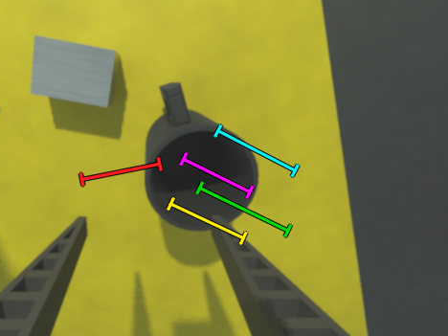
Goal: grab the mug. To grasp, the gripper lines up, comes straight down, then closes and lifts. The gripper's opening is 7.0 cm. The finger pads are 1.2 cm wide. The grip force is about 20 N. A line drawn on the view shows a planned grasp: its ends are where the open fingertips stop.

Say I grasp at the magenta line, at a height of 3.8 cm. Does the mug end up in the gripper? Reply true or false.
true
